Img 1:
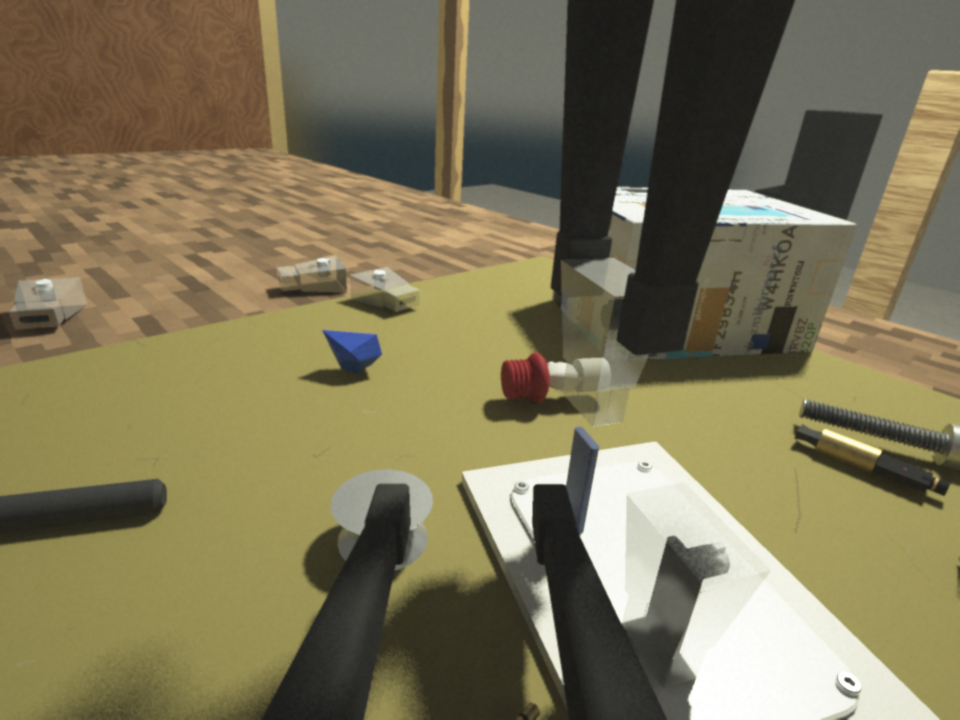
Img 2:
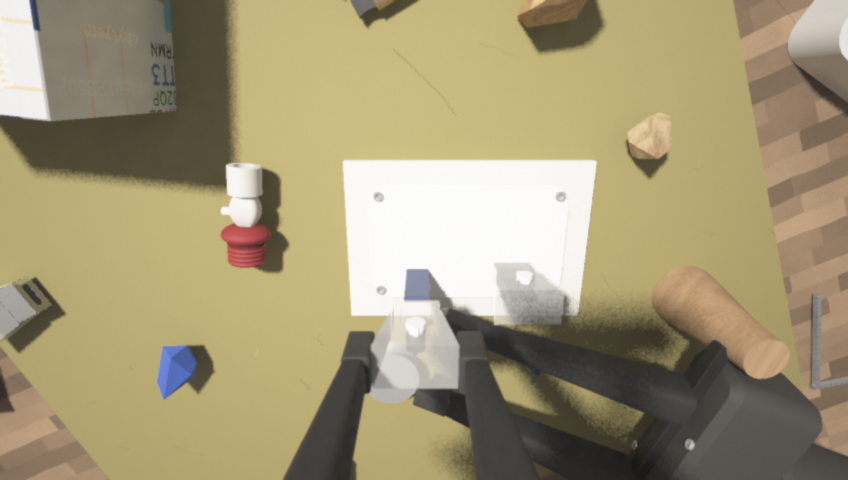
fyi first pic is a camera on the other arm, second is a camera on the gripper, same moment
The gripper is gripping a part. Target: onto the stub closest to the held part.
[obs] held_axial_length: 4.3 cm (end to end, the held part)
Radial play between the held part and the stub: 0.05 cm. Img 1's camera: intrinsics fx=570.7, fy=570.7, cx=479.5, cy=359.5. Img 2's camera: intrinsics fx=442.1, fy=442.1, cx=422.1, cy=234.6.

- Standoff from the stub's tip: 11.4 mm
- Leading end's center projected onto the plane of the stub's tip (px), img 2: (416, 299)
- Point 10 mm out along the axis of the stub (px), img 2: (416, 309)
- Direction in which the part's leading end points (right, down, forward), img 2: [0.00, -0.31, 0.95]
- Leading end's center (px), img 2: (416, 311)
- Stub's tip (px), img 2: (416, 299)

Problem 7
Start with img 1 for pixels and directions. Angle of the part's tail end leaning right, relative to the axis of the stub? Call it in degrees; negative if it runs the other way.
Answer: 0

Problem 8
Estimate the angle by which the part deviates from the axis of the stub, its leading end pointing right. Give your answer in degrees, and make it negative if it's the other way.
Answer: 0

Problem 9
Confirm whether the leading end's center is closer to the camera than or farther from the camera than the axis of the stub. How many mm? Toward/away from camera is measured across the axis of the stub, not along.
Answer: Closer, 0.1 mm
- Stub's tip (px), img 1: (586, 437)

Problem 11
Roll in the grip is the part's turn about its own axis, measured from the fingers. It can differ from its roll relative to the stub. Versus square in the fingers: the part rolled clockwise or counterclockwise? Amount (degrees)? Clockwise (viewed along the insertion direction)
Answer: 0°
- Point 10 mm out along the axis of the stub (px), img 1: (591, 410)
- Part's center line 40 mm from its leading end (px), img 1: (612, 285)

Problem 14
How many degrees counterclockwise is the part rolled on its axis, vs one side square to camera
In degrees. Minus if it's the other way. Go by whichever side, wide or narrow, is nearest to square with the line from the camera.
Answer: 33
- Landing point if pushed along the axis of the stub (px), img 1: (586, 437)
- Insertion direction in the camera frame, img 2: [0.00, -0.31, 0.95]
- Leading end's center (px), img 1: (591, 407)
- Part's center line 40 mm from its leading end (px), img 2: (415, 362)
